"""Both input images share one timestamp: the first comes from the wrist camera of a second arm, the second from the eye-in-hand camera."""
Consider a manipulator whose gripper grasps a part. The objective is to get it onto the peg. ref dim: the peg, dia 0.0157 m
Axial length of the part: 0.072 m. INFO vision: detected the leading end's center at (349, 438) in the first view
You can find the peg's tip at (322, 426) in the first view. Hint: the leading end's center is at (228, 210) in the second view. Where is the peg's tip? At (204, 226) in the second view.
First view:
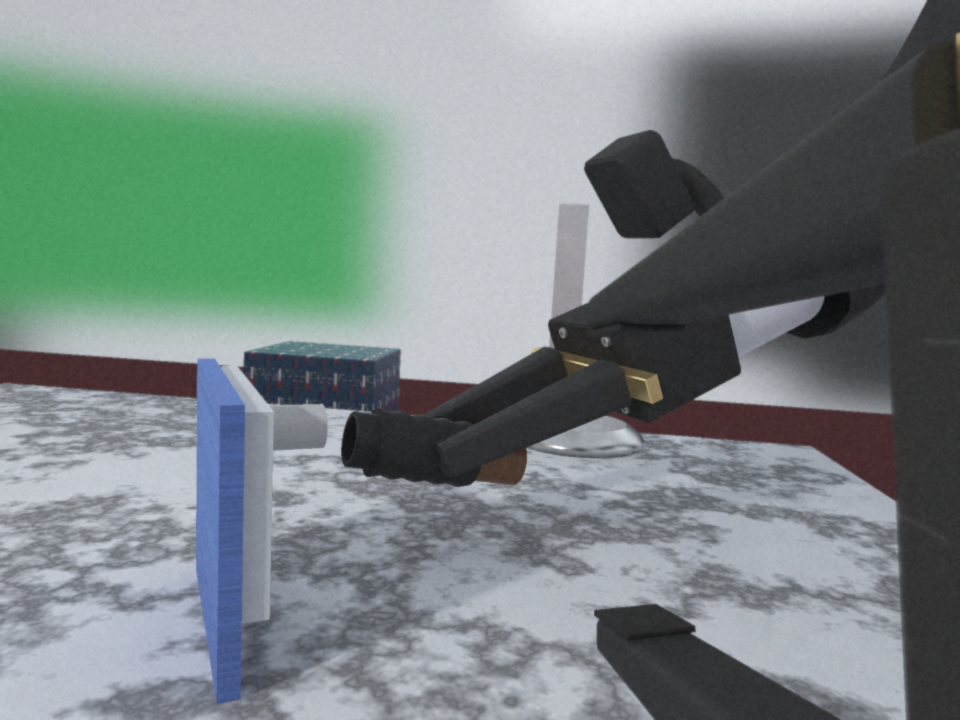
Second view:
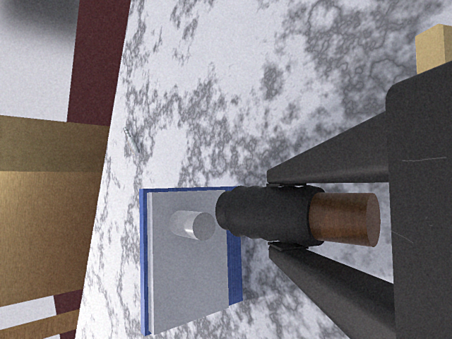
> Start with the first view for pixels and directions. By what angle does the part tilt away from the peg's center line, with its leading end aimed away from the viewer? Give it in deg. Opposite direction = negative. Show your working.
Leading end at (349, 438)
50 mm back along its center line: (467, 454)
If it were straight, that would be at (469, 432)
The difference has a component of 1.0 px away from the viewer
At about 1.01 px/mm, that's 1.0 / 1.01 = 1.0 mm
Its rear end leans asin(1.0 / 50) = 1° that way, so its leading end points toward the viewer
Answer: -1
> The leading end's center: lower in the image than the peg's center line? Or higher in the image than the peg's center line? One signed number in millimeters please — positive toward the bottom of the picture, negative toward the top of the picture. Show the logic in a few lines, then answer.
Leading end at (349, 438), peg at (322, 426)
Gap along the axis ≈ 12.5 mm
Pushed straight on, it lands at (316, 440)
Its miss has a component of 14.0 px toward the bottom of the picture
Scale that way ≈ 2.76 px/mm
Offset = 14.0 / 2.76 = 5.1 mm
Answer: 5.1
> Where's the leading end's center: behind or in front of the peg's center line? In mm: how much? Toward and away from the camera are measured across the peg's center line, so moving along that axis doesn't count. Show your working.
The first view: leading end at (349, 438), peg at (322, 426)
The second view: leading end at (228, 210), peg at (204, 226)
Let g be the gap along the axis, d the offset away from the first view's camera, and s the offset downward in the first view
s ≈ 5.1 mm
In the first view it looks 9.9 mm out along the axis: 0.98 g - 0.22 d = 9.9
In the second view it looks -10.5 mm across the axis (down is positive): -1.0 d + 0.01 s = -10.5
Solving: g = 12.5 mm, d = 10.6 mm
Answer: 10.6 mm behind
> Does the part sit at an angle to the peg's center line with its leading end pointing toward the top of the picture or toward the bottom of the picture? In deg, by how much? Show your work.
Leading end at (349, 438)
50 mm back along its center line: (467, 454)
If it were straight, that would be at (469, 432)
The difference has a component of 22.1 px toward the bottom of the picture
At about 2.47 px/mm, that's 22.1 / 2.47 = 8.9 mm
Its rear end leans asin(8.9 / 50) = 10° that way, so its leading end points toward the top of the picture
Answer: 10° up
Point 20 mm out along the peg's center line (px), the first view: (376, 423)
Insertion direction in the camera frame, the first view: [-0.90, 0.00, -0.43]
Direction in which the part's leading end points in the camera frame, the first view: [-0.89, -0.18, -0.42]
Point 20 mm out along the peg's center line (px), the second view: (226, 229)
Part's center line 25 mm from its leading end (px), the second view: (267, 212)
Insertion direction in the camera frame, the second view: [-0.61, 0.07, 0.79]
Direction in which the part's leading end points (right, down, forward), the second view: [-0.75, 0.05, 0.66]
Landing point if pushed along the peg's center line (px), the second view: (214, 209)
